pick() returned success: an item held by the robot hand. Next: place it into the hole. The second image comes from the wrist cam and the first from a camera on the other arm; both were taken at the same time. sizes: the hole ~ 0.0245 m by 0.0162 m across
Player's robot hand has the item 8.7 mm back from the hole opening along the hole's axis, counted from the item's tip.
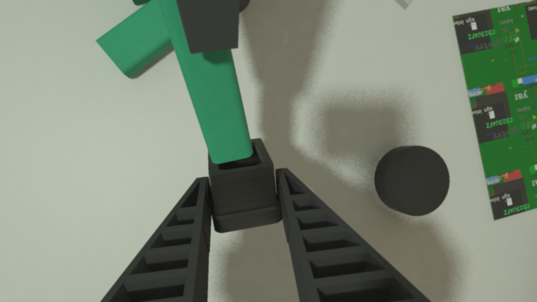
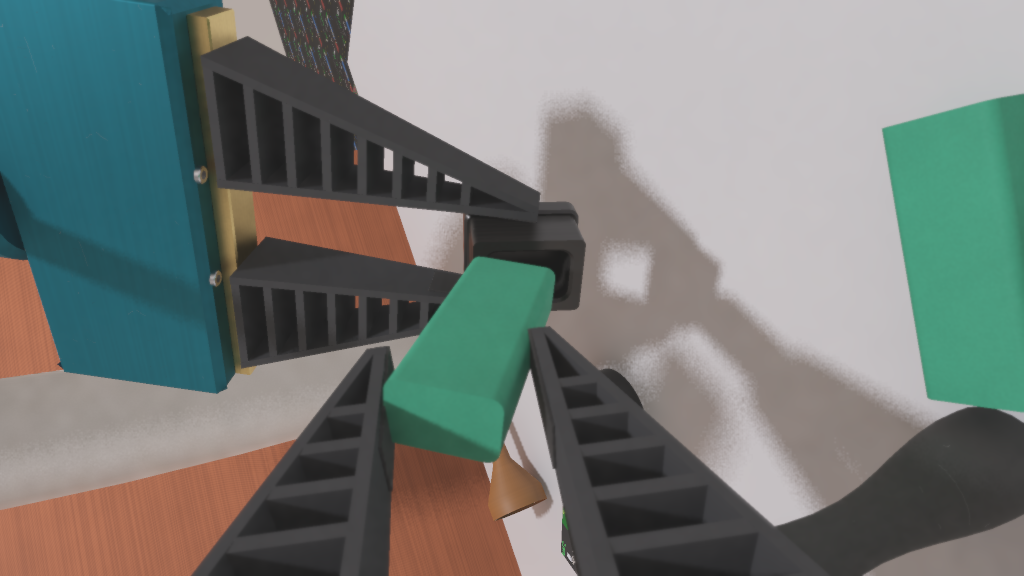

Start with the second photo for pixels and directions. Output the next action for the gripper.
Swing the item's tail end 17° right and 11° farther from the camera, pivoting on its tip. Roll it 3° counterclockwise, as seen from its tail end. Shift the item 5.3 mm right and 3.8 mm farther from the camera. Then slide it straight in.
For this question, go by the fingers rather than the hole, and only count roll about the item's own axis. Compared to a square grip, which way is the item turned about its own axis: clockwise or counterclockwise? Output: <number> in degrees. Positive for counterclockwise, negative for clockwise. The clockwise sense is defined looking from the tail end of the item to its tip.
-10
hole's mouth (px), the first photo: (237, 154)
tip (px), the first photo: (230, 140)
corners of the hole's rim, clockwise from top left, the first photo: (216, 147), (253, 141), (262, 163), (218, 170)
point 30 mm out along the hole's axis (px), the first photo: (227, 79)
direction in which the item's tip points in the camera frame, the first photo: [0.13, 0.74, 0.66]
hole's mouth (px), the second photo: (528, 277)
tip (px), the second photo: (511, 287)
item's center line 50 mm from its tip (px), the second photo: (459, 387)
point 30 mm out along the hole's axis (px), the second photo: (545, 338)
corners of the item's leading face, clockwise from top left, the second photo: (471, 255), (556, 269), (549, 318), (468, 303)
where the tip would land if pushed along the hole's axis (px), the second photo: (507, 271)
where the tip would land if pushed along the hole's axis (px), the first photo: (233, 161)
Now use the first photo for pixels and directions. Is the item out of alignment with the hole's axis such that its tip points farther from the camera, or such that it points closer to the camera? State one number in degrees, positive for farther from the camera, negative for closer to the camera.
+19
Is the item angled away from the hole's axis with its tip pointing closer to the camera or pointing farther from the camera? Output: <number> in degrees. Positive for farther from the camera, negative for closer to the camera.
+19
